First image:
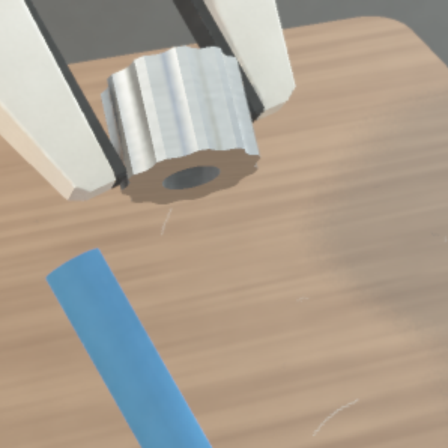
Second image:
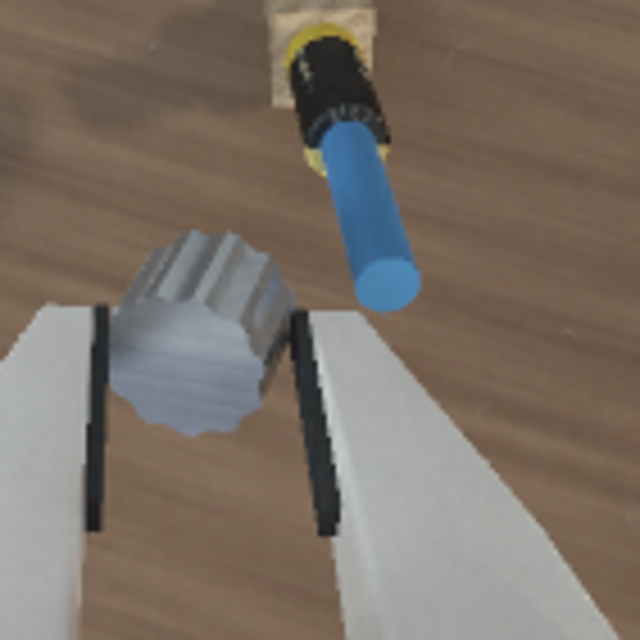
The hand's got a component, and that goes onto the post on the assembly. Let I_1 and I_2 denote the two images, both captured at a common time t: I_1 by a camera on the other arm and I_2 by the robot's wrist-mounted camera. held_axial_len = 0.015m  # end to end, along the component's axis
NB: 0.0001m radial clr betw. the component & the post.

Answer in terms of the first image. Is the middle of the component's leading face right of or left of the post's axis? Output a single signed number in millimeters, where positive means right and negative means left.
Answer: 20.6
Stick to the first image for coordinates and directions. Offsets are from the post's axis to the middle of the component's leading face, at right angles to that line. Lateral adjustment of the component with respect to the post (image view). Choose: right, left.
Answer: Left
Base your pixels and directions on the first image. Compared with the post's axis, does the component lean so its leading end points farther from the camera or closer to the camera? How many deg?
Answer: 9° closer
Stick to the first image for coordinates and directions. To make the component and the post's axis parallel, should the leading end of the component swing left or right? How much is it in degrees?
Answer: 17° right
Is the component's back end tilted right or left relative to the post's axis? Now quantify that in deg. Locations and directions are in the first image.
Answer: 17° right
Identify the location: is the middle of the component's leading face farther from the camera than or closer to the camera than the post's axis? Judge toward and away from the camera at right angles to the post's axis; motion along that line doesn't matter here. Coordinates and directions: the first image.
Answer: Farther
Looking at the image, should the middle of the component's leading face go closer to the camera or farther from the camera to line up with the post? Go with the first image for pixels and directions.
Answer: Closer
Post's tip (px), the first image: (72, 264)
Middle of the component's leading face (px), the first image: (191, 178)
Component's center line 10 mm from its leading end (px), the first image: (176, 114)
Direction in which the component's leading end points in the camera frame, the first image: [0.21, 0.97, -0.16]
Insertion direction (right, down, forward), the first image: [0.49, 0.87, -0.03]
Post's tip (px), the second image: (387, 285)
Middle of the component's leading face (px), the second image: (216, 299)
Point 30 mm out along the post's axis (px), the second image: (429, 431)
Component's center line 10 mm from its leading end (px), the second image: (194, 343)
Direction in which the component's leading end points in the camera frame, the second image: [0.32, -0.59, 0.74]
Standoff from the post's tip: 3.5 mm
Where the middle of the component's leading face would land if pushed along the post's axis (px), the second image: (215, 284)
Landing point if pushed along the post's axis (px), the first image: (203, 198)
